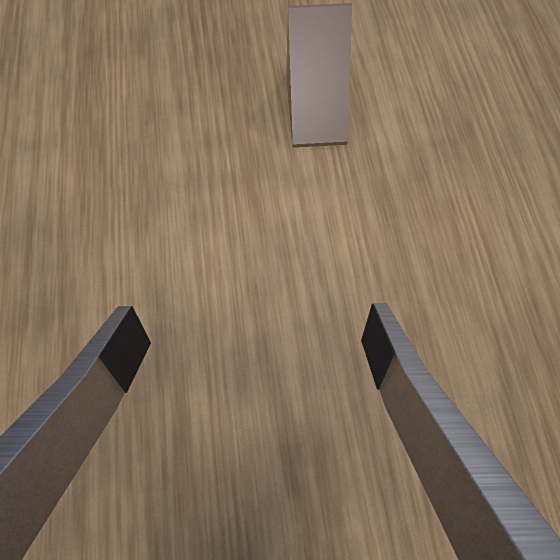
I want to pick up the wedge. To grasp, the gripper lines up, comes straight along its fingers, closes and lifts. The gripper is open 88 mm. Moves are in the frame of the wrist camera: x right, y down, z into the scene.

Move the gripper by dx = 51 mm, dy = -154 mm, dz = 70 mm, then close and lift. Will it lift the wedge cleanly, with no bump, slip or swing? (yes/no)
yes

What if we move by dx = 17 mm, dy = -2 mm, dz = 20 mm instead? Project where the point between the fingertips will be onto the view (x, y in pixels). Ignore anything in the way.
(295, 312)

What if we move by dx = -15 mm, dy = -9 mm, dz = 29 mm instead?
(229, 295)

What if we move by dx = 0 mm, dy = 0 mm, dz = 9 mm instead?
(256, 320)

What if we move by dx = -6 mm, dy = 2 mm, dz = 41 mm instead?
(250, 314)

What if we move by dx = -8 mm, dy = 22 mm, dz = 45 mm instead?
(248, 348)

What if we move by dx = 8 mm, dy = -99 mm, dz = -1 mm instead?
(274, 71)

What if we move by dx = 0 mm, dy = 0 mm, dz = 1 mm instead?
(254, 323)
